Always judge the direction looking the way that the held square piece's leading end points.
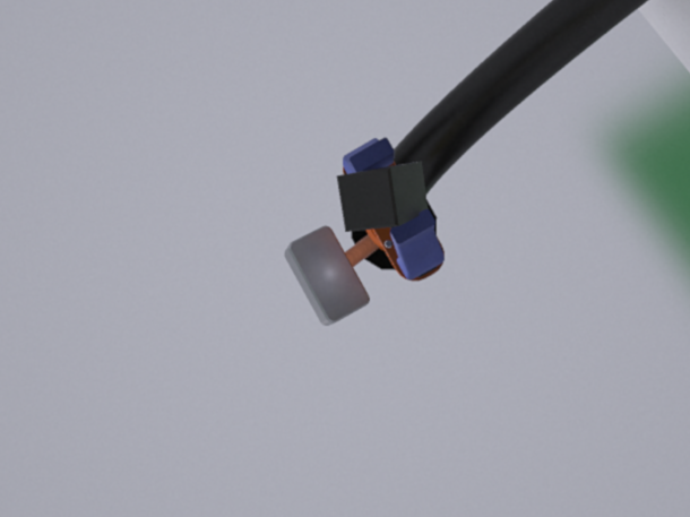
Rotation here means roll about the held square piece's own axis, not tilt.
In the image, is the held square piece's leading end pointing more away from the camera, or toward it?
toward
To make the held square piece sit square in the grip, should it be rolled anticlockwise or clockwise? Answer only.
clockwise
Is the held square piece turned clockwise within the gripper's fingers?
no
